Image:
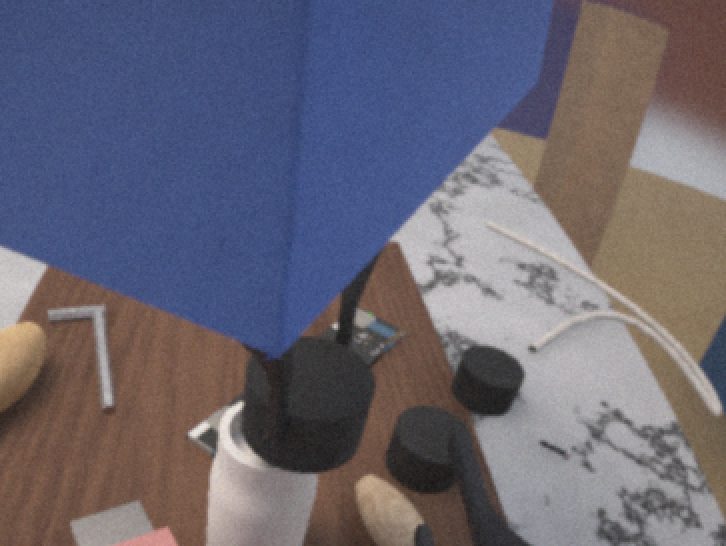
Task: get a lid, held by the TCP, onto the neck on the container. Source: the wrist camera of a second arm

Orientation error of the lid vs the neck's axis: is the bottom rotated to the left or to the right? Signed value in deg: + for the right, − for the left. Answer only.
0
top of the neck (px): (271, 430)
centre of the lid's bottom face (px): (301, 428)
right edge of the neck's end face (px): (320, 439)
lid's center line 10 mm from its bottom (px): (306, 401)
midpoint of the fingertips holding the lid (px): (309, 397)
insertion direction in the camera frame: [-0.09, 0.77, 0.64]
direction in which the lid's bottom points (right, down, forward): [-0.08, 0.77, 0.64]
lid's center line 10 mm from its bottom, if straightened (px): (306, 401)
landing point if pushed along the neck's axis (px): (298, 440)
